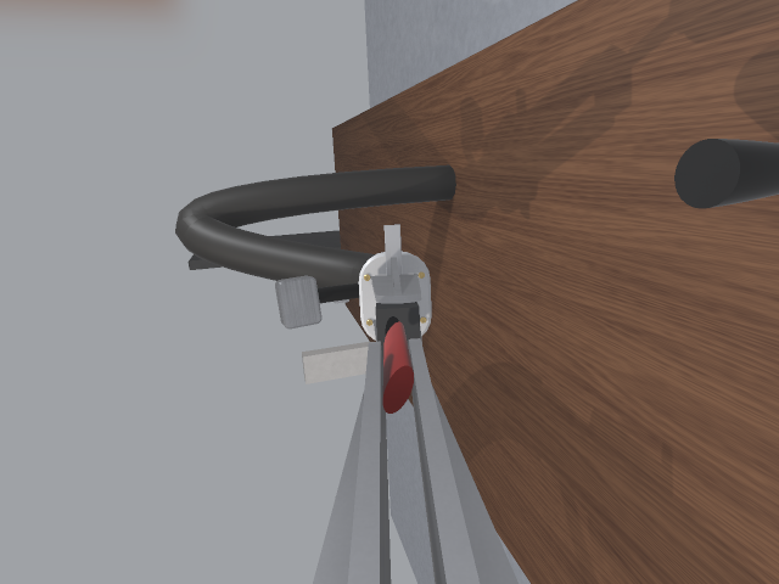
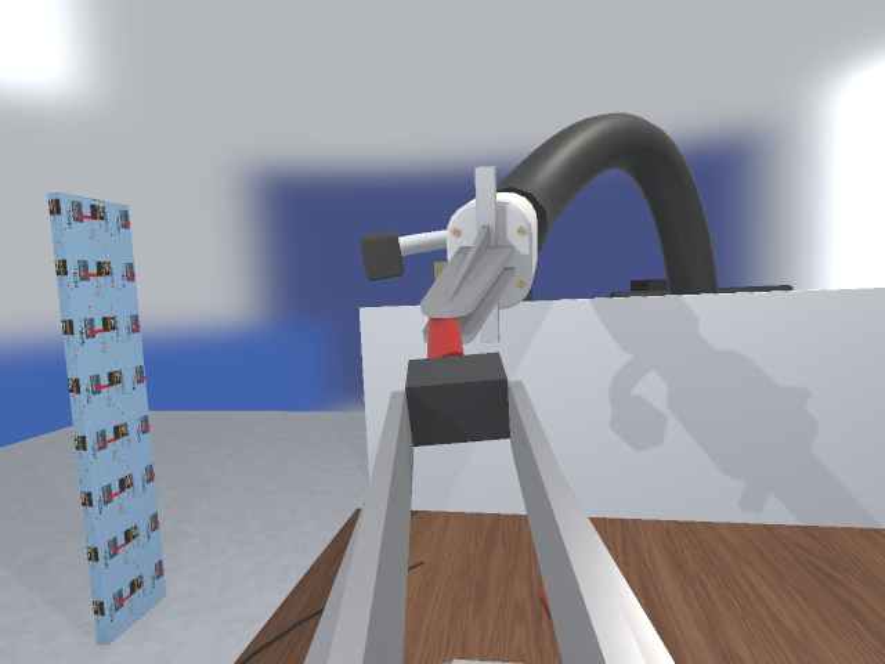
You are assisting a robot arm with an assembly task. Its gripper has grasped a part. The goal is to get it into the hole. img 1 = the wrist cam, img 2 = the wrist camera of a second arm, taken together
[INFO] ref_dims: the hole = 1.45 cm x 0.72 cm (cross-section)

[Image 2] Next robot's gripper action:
Twist the part 26° counterclockwise, as seen from its rear end. Then slide it straight in.

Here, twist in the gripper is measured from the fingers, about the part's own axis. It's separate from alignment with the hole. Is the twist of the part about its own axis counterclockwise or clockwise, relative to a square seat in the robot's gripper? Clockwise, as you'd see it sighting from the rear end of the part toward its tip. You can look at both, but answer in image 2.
Clockwise
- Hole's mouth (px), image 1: (393, 332)
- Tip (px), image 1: (394, 337)
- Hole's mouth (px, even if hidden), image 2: (446, 378)
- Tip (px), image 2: (445, 364)
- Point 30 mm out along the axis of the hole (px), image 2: (444, 342)
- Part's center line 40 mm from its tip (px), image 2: (443, 324)
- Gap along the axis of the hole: 10.2 mm
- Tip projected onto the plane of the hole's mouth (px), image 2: (445, 378)
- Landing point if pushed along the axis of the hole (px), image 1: (393, 332)
